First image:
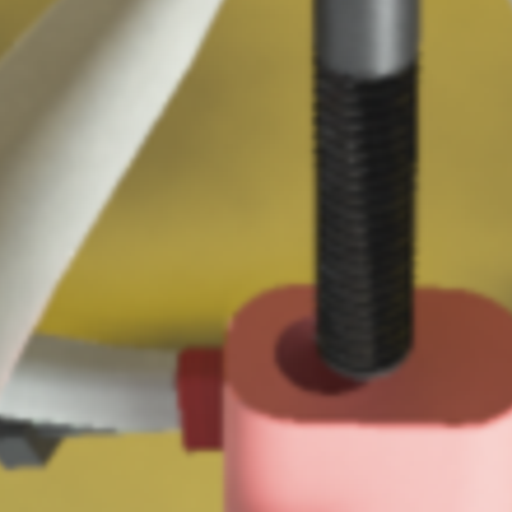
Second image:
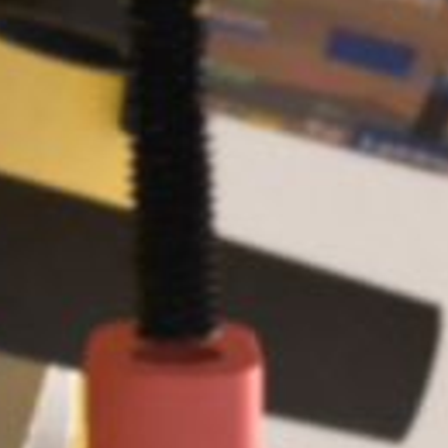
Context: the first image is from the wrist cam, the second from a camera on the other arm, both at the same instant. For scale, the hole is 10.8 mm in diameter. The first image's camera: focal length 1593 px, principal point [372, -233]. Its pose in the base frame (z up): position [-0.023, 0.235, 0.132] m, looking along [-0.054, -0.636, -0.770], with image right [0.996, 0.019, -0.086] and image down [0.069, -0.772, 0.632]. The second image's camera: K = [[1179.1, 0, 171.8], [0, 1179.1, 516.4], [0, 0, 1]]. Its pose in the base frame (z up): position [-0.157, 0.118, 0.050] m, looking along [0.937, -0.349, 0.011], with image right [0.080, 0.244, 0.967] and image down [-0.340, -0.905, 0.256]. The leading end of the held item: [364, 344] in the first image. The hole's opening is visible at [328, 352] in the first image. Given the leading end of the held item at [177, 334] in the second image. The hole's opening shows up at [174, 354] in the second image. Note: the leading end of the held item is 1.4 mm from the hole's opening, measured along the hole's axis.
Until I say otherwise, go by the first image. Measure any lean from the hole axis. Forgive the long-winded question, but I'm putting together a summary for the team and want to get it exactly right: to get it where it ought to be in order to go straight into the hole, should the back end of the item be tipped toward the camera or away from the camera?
Toward
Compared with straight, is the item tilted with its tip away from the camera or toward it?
It's tilted with its tip toward the camera.
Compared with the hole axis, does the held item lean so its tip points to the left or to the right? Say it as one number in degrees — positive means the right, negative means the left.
1.9
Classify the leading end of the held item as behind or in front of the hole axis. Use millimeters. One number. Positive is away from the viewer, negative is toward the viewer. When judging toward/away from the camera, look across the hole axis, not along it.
-0.2
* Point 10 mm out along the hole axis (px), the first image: [331, 275]
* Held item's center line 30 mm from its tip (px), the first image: [366, 90]
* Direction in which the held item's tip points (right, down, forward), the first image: [-0.01, 0.92, 0.39]
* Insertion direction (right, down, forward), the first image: [-0.04, 0.90, 0.43]
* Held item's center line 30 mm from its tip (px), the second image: [166, 42]
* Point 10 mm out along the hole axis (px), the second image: [174, 260]
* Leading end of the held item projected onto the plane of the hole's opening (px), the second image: [177, 347]
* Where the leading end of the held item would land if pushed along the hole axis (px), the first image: [363, 355]
